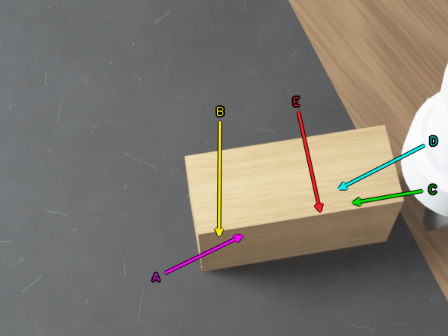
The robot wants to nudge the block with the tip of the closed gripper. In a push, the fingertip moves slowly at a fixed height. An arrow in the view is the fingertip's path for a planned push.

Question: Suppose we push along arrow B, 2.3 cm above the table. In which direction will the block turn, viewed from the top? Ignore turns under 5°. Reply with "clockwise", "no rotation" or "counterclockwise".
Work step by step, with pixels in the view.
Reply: The push goes from (219, 122) to (219, 235).
In the view, it goes mostly down.
The center of mass is at (290, 200). Projected to the push's height, it's at (289, 207).
The push's line passes left of the center of mass.
Pushing down, left of the center of mass, turns it counterclockwise.
Answer: counterclockwise
